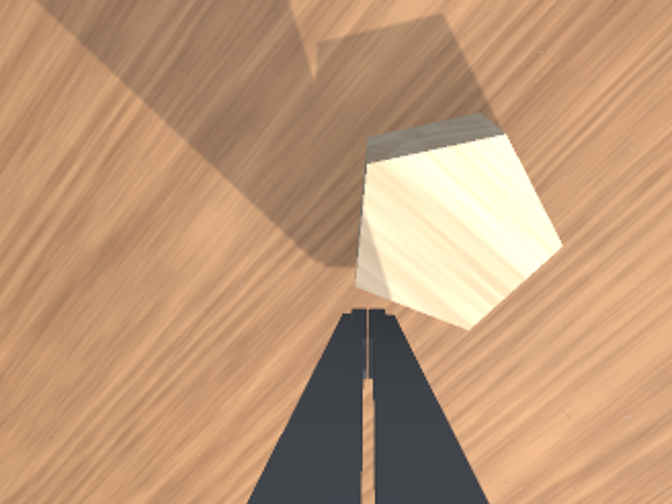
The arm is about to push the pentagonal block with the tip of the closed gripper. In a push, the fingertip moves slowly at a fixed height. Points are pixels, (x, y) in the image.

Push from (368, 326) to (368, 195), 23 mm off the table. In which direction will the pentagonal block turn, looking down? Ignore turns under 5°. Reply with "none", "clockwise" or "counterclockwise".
clockwise
